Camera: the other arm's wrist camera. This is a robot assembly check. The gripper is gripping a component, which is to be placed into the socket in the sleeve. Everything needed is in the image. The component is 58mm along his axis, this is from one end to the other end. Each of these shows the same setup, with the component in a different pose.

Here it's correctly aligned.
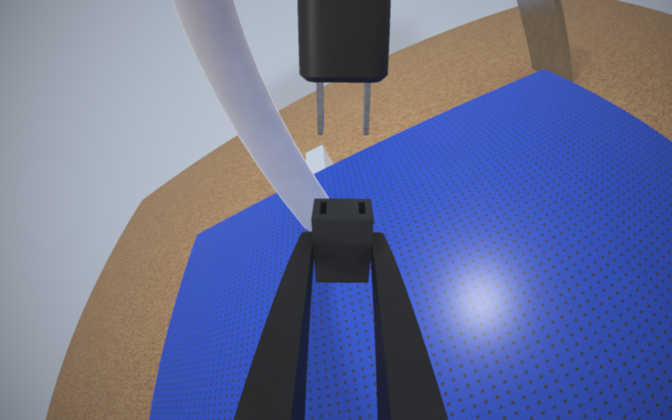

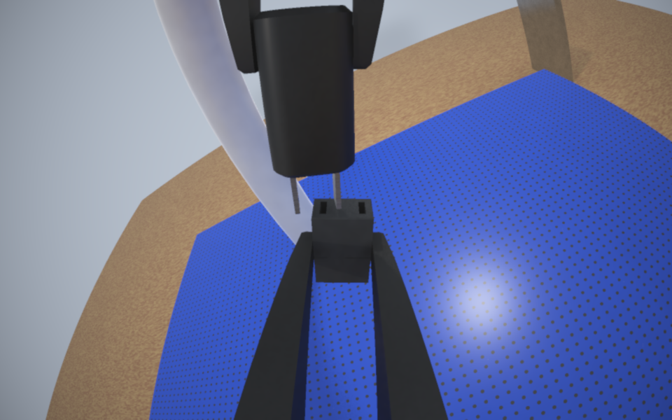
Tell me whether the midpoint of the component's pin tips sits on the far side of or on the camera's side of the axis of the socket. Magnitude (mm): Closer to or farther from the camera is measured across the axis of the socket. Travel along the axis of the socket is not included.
3.1 mm to the camera's side
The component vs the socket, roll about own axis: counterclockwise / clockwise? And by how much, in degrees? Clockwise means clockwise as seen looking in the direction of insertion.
9° counterclockwise
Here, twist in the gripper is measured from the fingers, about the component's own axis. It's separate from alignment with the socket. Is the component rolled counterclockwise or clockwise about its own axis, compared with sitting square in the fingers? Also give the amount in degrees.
9° counterclockwise
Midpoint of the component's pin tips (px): [317, 206]
